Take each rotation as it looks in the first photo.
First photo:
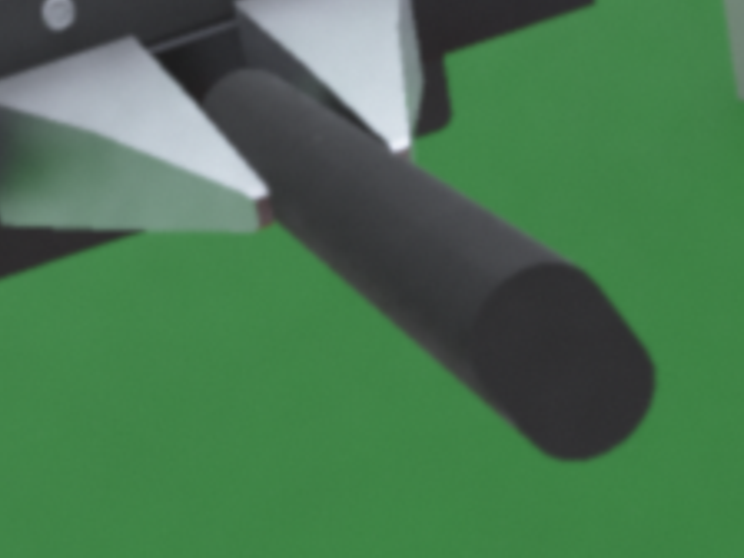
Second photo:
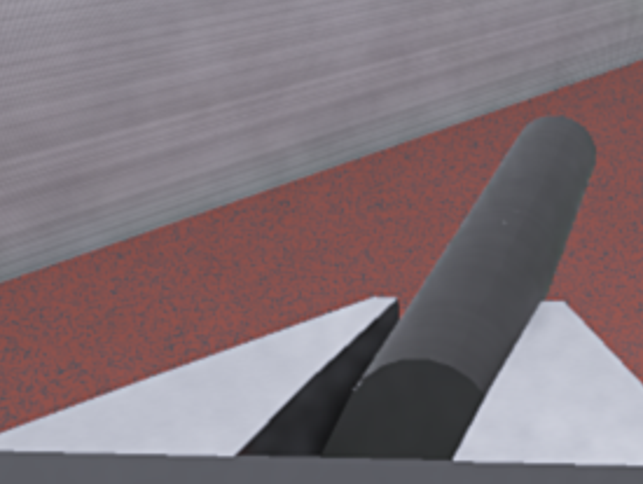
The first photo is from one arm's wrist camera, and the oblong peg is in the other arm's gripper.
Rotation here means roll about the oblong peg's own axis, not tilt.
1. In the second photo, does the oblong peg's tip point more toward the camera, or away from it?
away
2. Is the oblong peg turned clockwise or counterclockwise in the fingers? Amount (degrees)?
counterclockwise, 26°
